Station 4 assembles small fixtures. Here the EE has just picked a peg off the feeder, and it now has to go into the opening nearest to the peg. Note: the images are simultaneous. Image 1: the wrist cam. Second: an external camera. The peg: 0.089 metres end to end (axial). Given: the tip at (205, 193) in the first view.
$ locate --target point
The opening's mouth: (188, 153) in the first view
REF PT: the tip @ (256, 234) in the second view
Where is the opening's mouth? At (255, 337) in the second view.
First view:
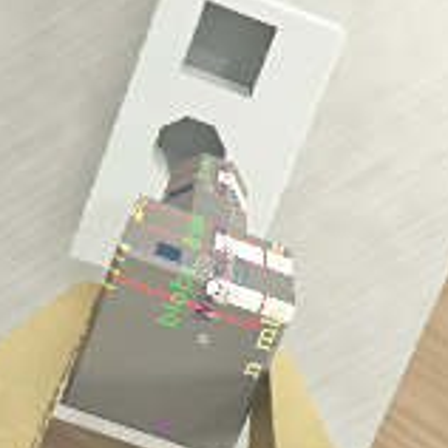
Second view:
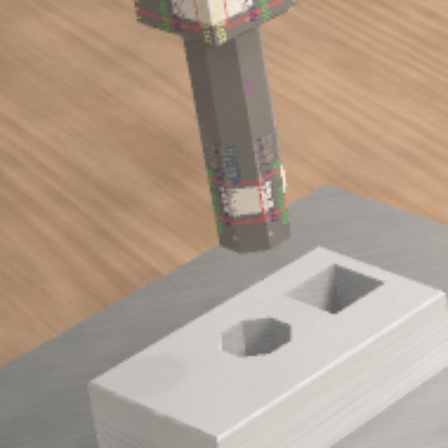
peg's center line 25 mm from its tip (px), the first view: (199, 225)
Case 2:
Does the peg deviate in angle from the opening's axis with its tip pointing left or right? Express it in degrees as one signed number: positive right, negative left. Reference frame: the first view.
1
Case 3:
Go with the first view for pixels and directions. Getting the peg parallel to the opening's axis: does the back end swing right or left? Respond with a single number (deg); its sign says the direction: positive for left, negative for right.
-1
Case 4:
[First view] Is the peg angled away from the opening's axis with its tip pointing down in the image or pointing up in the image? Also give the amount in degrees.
up, 2 degrees
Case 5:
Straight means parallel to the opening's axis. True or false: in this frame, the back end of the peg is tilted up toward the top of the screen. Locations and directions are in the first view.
False
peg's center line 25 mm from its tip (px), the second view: (241, 148)
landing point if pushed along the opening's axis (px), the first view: (210, 162)
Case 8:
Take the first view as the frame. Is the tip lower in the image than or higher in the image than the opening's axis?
lower
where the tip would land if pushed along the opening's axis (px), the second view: (271, 344)
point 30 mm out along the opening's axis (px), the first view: (181, 179)
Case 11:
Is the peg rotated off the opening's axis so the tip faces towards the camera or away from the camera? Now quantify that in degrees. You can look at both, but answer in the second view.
away, 1 degree
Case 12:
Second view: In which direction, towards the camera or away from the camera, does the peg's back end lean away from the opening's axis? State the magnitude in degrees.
towards, 1 degree
